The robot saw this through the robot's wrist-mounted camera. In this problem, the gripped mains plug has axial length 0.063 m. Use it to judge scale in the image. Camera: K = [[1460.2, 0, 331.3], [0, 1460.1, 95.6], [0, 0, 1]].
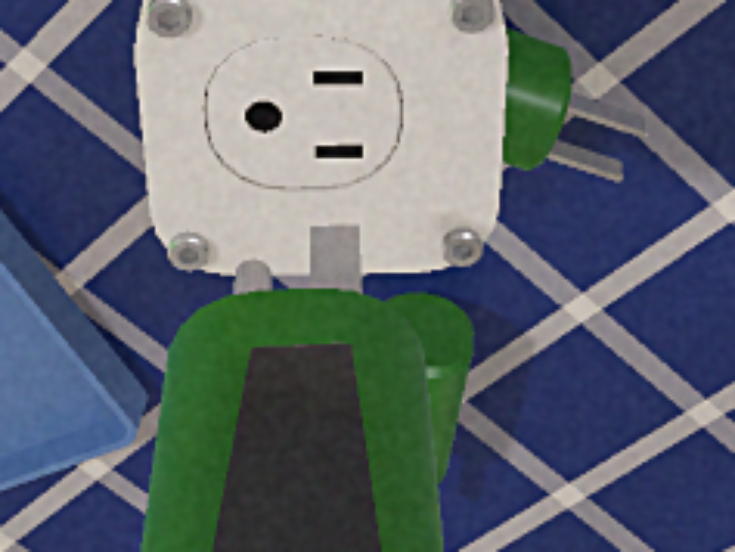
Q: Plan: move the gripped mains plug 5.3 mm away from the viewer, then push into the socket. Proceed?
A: No. That move goes the wrong way. Swing the gripped mains plug's back end 2° away from the viewer, pivoting on its tip. Move the gripped mains plug 5.3 mm toward the viewer. Then slide it straight in.
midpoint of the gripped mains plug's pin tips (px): (298, 269)
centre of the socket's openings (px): (303, 116)
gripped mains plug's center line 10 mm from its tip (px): (297, 317)
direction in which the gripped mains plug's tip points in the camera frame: [-0.01, -0.50, 0.87]

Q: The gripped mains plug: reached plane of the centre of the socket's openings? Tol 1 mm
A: no
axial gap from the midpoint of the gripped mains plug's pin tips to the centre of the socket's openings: 29.0 mm
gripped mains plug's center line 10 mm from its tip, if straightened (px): (297, 319)
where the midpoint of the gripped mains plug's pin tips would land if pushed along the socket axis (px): (300, 146)
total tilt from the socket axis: 2°
